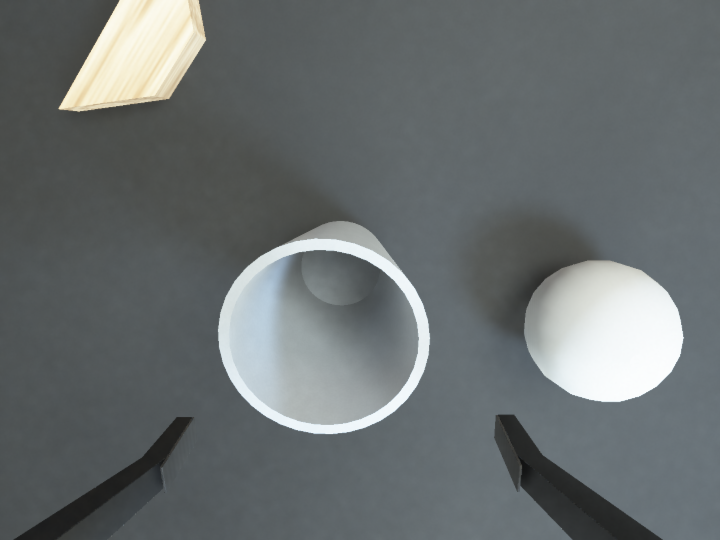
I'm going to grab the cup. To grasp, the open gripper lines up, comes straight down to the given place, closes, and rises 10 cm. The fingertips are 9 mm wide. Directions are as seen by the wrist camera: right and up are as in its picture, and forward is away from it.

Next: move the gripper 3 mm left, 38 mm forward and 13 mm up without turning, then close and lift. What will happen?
It slips out as the fingers close.

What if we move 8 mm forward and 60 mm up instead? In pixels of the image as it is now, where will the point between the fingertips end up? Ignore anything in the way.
[345, 255]

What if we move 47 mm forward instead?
[347, 390]

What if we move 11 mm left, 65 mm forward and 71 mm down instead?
[326, 526]

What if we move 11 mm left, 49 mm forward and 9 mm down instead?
[323, 410]
